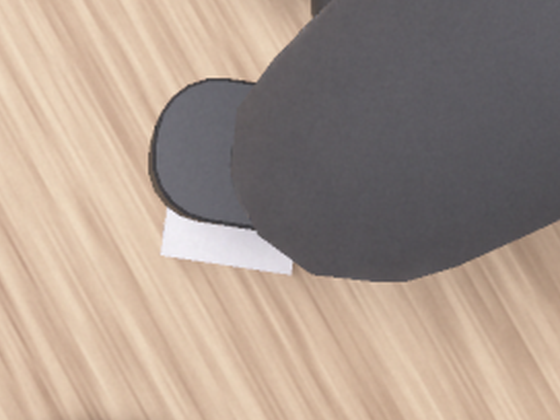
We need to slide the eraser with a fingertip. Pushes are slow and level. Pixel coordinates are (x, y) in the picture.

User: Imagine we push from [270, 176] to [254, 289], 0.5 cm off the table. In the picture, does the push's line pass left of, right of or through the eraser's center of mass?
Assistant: Right of it

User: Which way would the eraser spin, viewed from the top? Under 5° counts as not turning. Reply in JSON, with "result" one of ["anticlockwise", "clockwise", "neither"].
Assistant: {"result": "clockwise"}
